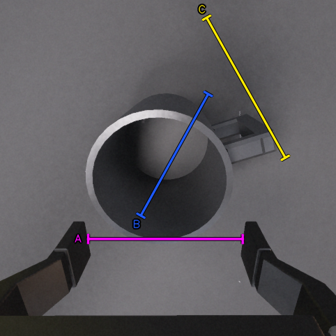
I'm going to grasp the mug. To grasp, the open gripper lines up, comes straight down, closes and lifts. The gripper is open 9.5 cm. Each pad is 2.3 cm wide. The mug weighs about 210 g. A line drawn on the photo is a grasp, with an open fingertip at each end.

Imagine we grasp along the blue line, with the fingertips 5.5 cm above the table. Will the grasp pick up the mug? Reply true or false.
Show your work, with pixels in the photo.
Open fingertips: [140, 215] and [208, 94]
Way in: clear.
The fingers overlap it by 3.5 cm from their tips.
Width at the pads: 7.6 cm
Once gripped, the pads press on it head-on.
Weight: about 210 g
Center of mass: [172, 152], 0.3 cm horizontally from the middle of where it's gripped
The pads can hold that.
Answer: true
